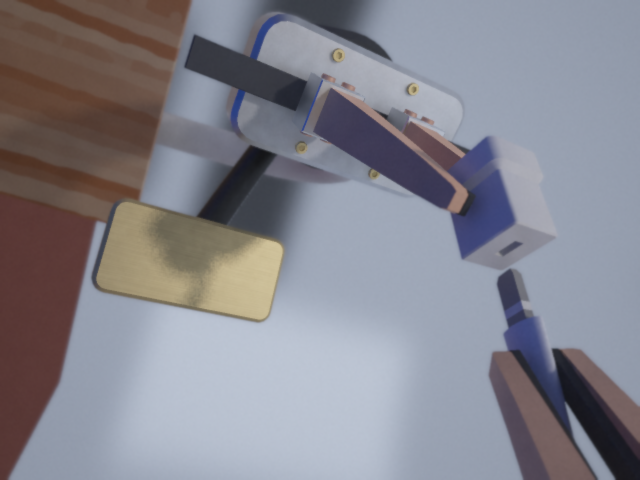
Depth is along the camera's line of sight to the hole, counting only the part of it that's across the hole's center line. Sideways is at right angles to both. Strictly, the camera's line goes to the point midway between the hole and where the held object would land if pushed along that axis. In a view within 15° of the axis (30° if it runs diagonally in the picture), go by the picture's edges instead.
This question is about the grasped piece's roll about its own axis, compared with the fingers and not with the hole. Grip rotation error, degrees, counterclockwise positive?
-21°
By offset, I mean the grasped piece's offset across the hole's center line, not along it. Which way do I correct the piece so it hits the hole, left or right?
right
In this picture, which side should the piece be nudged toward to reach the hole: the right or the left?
It should be nudged toward the right.
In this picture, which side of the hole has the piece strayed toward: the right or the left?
It has strayed toward the left.
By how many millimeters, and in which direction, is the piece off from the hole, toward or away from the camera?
7.8 mm away from the camera
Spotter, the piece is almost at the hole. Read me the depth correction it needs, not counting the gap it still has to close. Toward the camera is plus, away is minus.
+7.8 mm
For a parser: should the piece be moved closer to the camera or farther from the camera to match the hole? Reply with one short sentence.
It should be moved closer to the camera.
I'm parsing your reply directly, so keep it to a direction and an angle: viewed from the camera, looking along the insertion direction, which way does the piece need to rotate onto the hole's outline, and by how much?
clockwise 8°
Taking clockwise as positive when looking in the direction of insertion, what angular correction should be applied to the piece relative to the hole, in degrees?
8°
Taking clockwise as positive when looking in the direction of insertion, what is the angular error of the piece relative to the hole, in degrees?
-8°
